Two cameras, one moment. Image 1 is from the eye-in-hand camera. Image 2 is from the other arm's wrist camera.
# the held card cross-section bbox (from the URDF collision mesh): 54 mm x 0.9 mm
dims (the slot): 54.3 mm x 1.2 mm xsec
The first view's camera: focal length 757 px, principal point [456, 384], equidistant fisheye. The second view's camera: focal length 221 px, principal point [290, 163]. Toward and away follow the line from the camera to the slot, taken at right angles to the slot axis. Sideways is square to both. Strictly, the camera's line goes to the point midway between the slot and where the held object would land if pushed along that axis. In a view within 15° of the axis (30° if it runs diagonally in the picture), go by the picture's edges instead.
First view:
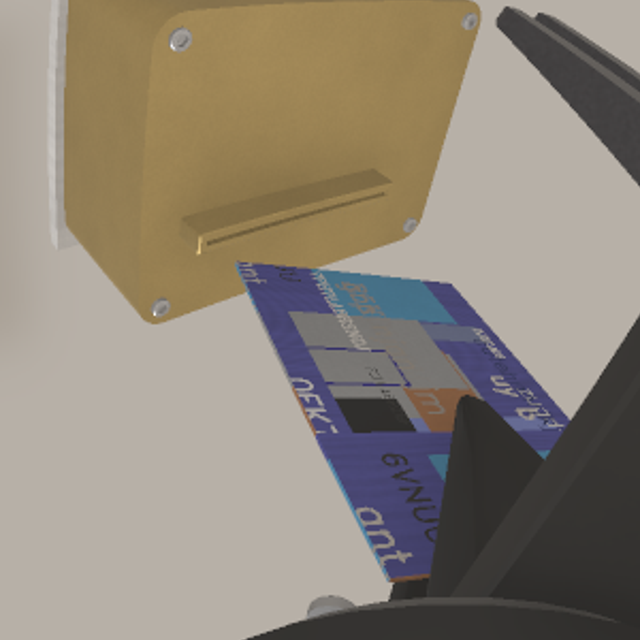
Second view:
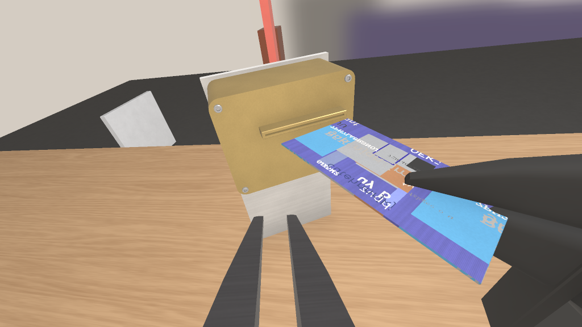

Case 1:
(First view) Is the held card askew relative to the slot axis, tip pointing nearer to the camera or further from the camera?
further
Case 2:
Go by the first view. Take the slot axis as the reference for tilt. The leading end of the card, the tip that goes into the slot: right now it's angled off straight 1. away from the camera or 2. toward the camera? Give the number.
1
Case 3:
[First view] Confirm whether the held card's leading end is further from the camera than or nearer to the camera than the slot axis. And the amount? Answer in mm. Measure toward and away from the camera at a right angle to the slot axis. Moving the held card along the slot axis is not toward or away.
further, 3 mm
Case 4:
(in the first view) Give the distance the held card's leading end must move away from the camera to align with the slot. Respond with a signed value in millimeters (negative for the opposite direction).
-3
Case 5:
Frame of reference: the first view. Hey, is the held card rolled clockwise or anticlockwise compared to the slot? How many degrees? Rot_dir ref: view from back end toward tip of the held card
clockwise, 10°
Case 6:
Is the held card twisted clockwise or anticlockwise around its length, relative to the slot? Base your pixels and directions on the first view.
clockwise
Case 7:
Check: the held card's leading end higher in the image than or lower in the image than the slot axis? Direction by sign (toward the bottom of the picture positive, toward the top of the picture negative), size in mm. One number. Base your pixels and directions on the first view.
4
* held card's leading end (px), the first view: [349, 273]
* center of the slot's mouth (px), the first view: [305, 215]
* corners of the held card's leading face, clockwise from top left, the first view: [241, 261], [445, 282], [444, 285], [240, 265]
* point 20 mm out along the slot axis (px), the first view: [359, 259]
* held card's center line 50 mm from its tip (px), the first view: [445, 410]
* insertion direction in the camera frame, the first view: [-0.71, -0.60, 0.38]
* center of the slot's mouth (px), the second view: [306, 124]
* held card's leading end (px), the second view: [318, 129]
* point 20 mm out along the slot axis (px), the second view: [319, 138]
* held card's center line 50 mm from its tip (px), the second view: [402, 176]
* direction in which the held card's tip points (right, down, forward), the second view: [-0.66, -0.50, 0.57]
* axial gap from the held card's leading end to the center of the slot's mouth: 19 mm
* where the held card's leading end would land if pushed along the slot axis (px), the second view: [306, 117]
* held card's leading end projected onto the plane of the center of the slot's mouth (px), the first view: [300, 232]
